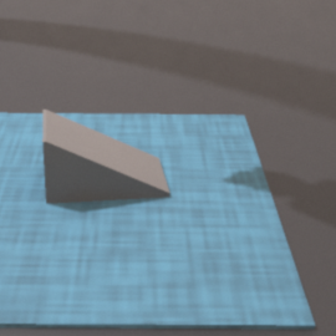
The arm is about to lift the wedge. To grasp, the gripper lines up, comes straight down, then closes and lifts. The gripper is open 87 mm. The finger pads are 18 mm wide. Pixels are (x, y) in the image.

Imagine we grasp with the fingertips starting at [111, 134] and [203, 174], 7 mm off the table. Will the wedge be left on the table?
Yes
